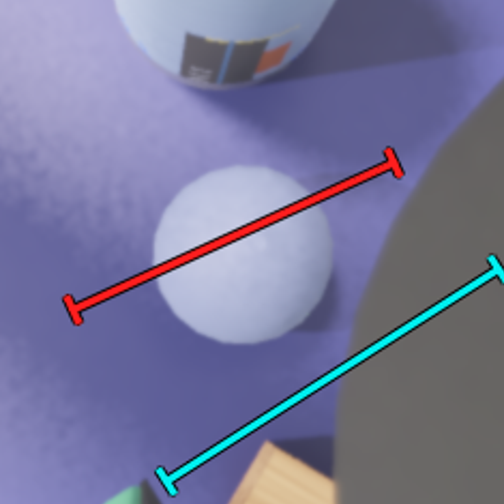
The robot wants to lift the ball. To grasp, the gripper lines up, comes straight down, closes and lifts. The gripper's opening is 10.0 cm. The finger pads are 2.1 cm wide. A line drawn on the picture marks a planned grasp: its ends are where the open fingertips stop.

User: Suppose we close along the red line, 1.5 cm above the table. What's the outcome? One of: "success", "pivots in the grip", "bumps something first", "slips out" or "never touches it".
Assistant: success
